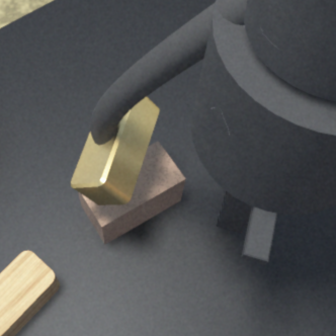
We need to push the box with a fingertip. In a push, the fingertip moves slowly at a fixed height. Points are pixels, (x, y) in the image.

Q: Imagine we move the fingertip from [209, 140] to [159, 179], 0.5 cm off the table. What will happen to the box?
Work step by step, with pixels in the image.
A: In the image, it goes mostly left.
The center of mass is at [131, 193]. Projected to the push's height, it's at [131, 200].
The push's line passes through the center of mass.
Pushing left, through the center of mass, slides it with almost no turn.
Answer: It slides along with almost no turn.
